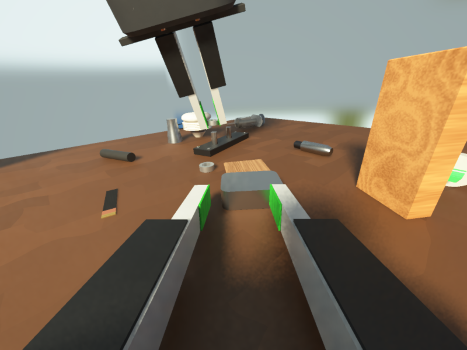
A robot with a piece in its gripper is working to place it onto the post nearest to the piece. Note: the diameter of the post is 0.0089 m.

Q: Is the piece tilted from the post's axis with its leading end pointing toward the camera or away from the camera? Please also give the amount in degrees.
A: Away, 1°

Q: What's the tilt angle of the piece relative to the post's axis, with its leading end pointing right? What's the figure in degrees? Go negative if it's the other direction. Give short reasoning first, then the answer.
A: Leading end at [213, 124]
10 mm back along its center line: [212, 117]
If it were straight, that would be at [212, 117]
The difference has a component of 0.1 px right
At about 0.68 px/mm, that's 0.1 / 0.68 = 0.1 mm
Its upper end leans asin(0.1 / 10) = 1° that way, so its leading end points left
Answer: -1

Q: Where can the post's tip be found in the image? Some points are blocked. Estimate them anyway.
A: [213, 132]

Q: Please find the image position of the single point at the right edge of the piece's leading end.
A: [219, 124]

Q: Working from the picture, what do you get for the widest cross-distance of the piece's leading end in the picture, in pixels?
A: 12 px

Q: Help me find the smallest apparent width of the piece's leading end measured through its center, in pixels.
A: 2 px

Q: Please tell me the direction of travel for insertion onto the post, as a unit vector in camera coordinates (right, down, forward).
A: [0.05, 0.91, 0.42]

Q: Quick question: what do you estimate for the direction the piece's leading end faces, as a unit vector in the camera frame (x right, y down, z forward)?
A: [0.03, 0.90, 0.44]

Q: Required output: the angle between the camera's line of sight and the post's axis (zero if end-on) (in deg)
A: 79°

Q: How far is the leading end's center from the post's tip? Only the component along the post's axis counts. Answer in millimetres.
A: 10.4 mm

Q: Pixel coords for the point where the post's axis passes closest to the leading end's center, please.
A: [213, 124]

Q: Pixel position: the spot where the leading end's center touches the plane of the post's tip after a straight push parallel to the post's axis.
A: [214, 131]
